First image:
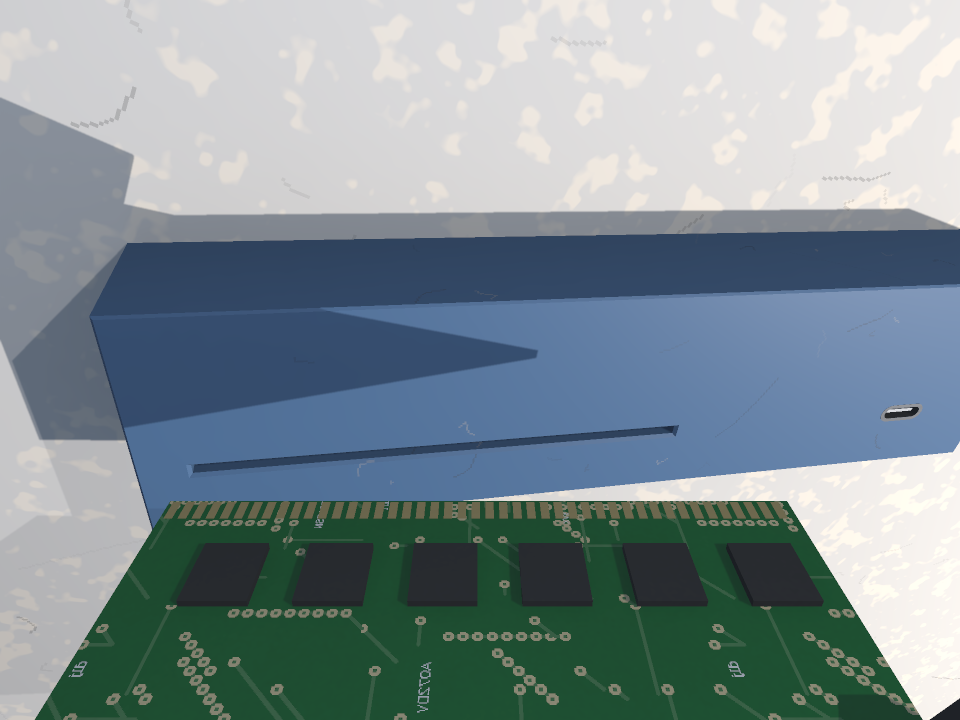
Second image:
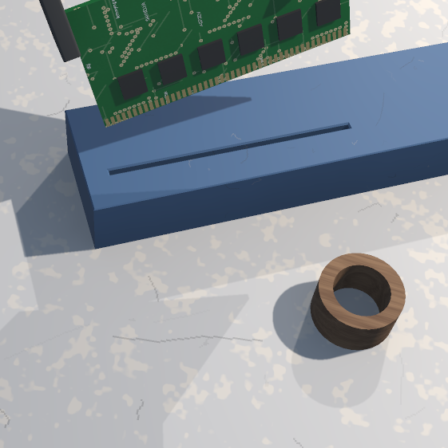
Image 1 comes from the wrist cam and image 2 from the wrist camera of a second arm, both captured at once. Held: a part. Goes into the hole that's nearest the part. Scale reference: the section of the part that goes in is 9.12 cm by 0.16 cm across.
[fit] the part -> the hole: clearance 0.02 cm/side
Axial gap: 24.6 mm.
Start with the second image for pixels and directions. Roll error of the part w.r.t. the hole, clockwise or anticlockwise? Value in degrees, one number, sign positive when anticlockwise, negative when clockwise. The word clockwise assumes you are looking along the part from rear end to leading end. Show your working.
Across its leading end, its midline runs from (111, 124) to (343, 35)
Matched to the hole, that would run from (109, 118) to (346, 40)
So it's rolled about 4° anticlockwise
Answer: 4

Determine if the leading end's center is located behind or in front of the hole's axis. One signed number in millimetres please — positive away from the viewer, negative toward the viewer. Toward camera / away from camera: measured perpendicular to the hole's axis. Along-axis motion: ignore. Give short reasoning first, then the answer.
The second image: leading end at (228, 79), hole at (232, 148)
The first image: leading end at (478, 504), hole at (451, 449)
Let g be the gap along the axis, d the offset away from the second image's camera, and s the offset to the right in the second image
s ≈ -5.3 mm
In the second image it looks 23.1 mm out along the axis: 0.63 g + 0.78 d + 0.01 s = 23.1
In the first image it looks 8.8 mm out along the axis: 0.69 g - 0.57 d + 0.45 s = 8.8
Solving: g = 24.4 mm, d = 10.0 mm
Answer: 10.0

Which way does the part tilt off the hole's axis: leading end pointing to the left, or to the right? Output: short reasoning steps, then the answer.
Leading end at (228, 79)
30 mm back along its center line: (216, 12)
If it were straight, that would be at (238, 14)
The difference has a component of 22.0 px to the left
At about 3.14 px/mm, that's 22.0 / 3.14 = 7.0 mm
Its rear end leans asin(7.0 / 30) = 13° that way, so its leading end points to the right
Answer: Right

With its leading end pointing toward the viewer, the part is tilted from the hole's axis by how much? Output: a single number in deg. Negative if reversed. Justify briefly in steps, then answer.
Leading end at (228, 79)
30 mm back along its center line: (216, 12)
If it were straight, that would be at (238, 14)
The difference has a component of 0.8 px away from the viewer
At about 2.22 px/mm, that's 0.8 / 2.22 = 0.4 mm
Its rear end leans asin(0.4 / 30) = 1° that way, so its leading end points toward the viewer
Answer: 1

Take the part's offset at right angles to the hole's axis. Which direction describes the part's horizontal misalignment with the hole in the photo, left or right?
Left
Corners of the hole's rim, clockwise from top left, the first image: (202, 466), (666, 428), (664, 435), (204, 474)
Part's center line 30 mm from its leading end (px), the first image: (478, 686)
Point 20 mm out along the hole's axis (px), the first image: (471, 531)
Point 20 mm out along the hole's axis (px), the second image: (238, 112)
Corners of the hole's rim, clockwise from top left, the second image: (114, 168), (343, 124), (345, 128), (115, 173)
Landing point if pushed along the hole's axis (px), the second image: (221, 124)
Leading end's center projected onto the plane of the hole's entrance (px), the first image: (451, 402)
